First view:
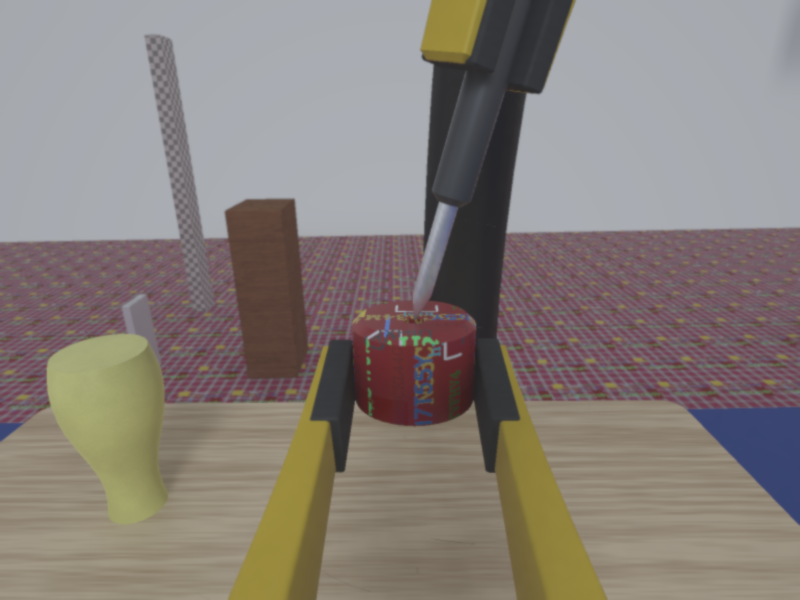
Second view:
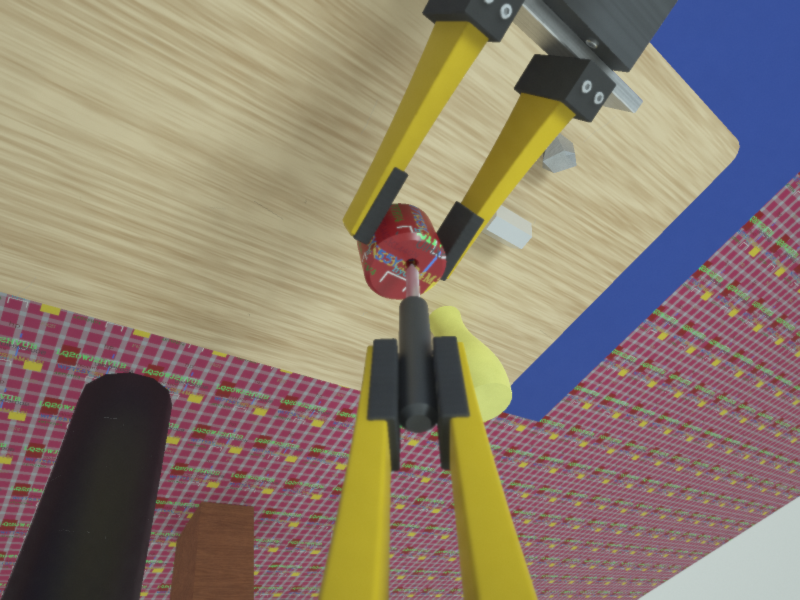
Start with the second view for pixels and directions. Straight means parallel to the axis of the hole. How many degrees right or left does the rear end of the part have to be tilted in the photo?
7° right.

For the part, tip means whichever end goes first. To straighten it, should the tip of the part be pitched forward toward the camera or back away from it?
The tip should be pitched forward toward the camera.
